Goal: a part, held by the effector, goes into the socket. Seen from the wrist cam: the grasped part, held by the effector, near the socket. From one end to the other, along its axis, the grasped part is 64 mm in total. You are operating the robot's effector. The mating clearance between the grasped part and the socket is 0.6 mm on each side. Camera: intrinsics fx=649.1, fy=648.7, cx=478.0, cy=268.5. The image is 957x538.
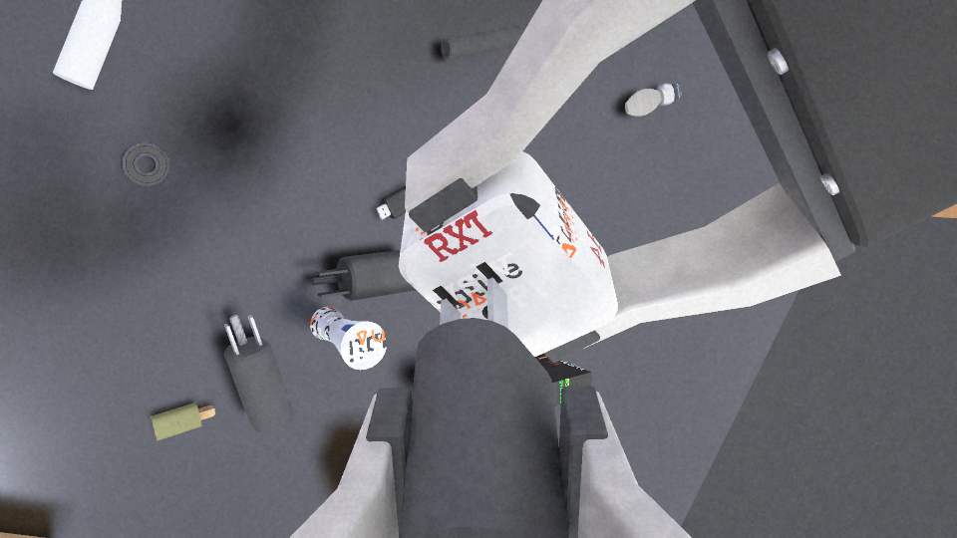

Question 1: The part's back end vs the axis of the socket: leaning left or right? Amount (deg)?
0 degrees
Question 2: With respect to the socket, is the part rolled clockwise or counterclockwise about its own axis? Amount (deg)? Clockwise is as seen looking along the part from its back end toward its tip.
4 degrees clockwise
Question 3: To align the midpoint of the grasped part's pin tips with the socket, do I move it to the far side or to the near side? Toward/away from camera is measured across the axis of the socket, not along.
near side
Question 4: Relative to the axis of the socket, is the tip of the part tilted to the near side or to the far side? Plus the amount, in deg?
0 degrees
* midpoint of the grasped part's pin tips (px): [485, 309]
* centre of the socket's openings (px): [480, 298]
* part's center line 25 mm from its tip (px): [486, 394]
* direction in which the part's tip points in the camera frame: [0.00, -0.67, 0.75]
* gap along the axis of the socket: 2.2 mm
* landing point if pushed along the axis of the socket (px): [485, 303]
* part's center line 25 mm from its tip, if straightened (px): [486, 394]
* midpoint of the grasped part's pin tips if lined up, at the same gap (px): [480, 304]
